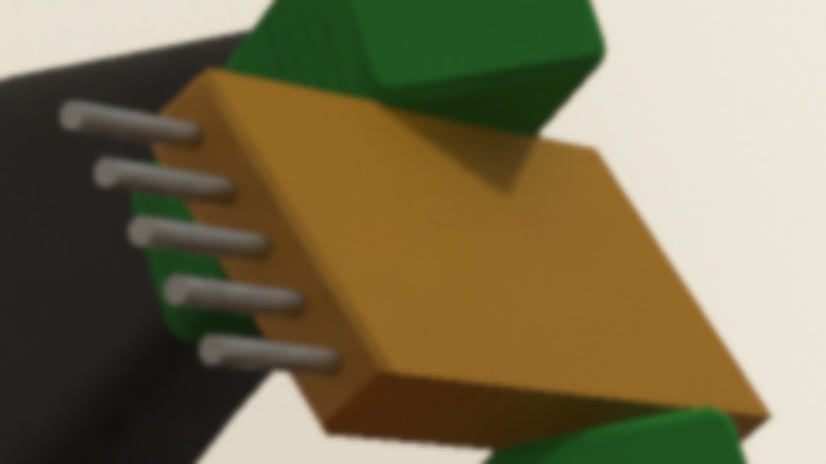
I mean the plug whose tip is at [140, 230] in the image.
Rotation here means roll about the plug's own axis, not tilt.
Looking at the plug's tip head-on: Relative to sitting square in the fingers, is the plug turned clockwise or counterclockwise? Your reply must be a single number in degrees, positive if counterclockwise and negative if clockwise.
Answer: 15
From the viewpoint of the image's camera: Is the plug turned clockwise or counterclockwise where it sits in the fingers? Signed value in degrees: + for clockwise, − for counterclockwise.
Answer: -15
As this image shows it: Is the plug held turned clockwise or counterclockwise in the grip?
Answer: Counterclockwise
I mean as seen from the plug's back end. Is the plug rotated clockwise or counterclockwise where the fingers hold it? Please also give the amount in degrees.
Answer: Clockwise, 15 degrees
